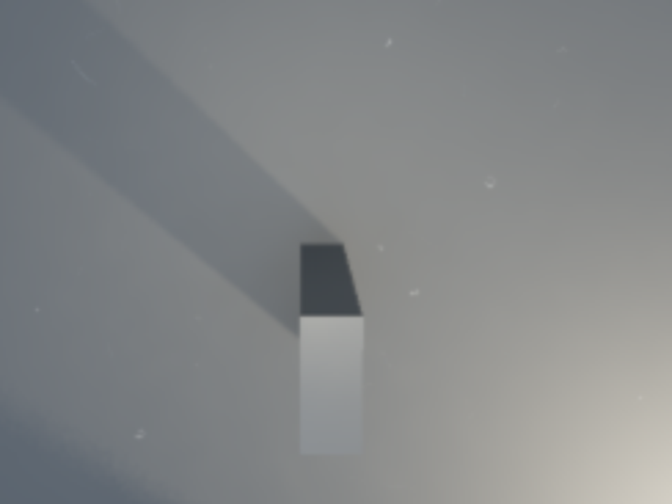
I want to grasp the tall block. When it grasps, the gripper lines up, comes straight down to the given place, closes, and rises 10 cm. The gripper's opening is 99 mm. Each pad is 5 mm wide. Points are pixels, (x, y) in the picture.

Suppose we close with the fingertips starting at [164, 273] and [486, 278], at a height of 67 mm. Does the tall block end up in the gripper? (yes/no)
yes
